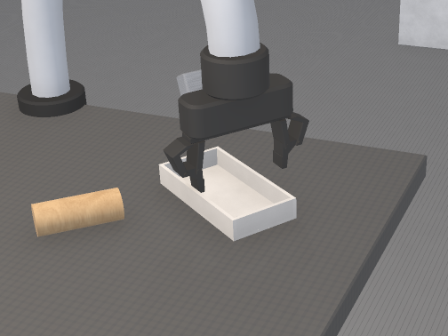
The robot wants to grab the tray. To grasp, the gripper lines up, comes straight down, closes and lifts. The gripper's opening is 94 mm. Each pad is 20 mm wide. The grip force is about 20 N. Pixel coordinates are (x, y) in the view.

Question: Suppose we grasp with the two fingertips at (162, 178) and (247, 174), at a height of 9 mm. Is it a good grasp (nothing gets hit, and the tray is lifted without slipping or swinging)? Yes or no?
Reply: No
